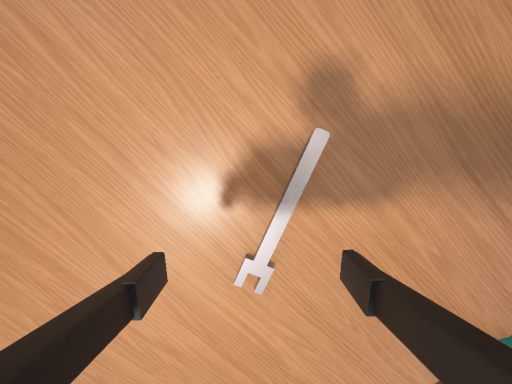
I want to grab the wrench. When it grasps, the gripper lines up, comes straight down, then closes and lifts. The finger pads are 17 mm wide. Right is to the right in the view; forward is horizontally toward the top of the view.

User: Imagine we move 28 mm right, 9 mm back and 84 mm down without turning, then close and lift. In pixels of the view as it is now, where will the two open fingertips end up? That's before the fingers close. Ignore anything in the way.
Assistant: (232, 225) and (328, 224)

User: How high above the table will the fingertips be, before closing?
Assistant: 4 mm

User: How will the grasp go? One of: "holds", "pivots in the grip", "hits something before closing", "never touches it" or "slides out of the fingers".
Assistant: holds
